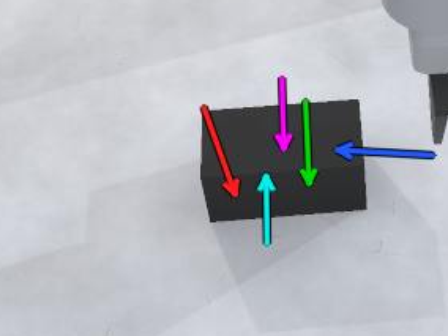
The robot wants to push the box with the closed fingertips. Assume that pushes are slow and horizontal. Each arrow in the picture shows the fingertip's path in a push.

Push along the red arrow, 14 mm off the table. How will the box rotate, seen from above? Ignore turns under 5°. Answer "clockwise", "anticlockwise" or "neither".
anticlockwise
